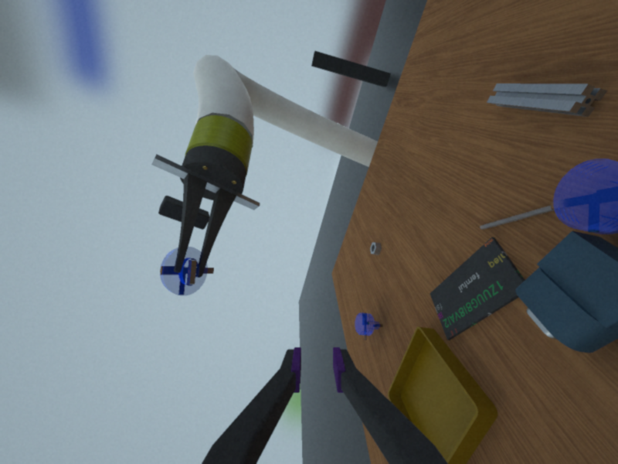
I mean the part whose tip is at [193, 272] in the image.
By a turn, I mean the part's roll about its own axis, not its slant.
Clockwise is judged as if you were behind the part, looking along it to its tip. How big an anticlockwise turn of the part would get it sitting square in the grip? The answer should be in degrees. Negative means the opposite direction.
14
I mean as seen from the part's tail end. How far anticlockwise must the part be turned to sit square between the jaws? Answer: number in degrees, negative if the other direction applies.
14
